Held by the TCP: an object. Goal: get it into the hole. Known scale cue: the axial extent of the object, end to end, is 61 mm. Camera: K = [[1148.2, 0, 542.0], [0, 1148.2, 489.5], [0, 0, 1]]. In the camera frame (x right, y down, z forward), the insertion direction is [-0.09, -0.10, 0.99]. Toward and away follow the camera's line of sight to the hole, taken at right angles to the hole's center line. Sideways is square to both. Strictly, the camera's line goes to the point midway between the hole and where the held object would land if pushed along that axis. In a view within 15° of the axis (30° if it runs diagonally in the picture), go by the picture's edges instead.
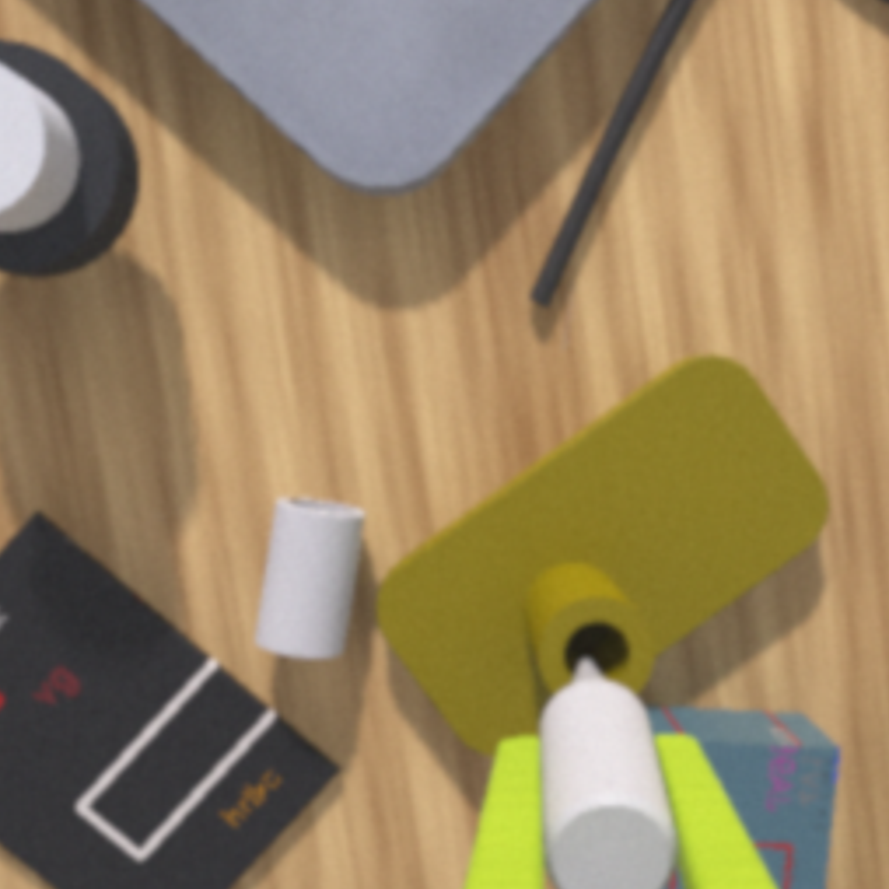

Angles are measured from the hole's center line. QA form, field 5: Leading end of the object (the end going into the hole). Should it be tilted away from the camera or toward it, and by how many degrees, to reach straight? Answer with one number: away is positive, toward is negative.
4°

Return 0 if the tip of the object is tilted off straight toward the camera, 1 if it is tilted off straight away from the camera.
0

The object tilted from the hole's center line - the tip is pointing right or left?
Right

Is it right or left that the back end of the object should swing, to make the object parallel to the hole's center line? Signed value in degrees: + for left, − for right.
-7
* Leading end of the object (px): (585, 665)
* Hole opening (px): (596, 654)
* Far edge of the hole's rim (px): (612, 683)
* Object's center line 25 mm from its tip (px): (594, 728)
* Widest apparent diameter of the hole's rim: 67 px
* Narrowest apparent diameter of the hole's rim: 65 px
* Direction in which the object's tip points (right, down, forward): [-0.01, -0.23, 0.97]
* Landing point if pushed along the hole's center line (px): (580, 654)
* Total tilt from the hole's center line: 8°
